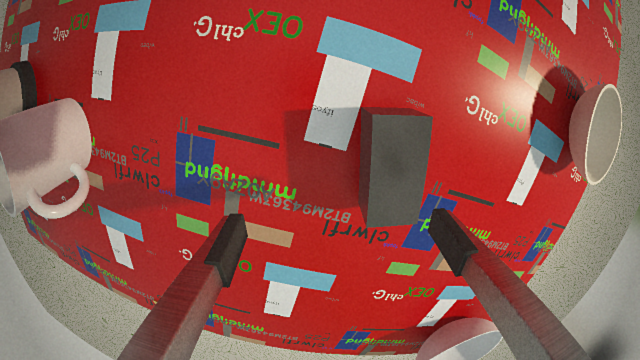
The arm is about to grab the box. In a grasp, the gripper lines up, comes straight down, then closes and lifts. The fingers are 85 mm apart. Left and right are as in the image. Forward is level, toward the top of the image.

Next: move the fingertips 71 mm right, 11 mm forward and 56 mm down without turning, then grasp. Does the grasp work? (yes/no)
no
